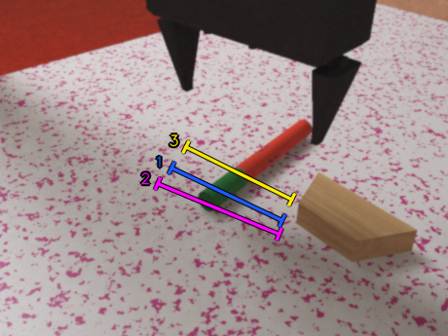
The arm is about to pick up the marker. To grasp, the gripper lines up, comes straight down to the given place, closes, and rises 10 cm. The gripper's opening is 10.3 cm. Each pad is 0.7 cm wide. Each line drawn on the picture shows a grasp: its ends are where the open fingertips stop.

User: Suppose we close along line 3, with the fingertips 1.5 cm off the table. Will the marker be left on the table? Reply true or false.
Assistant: true
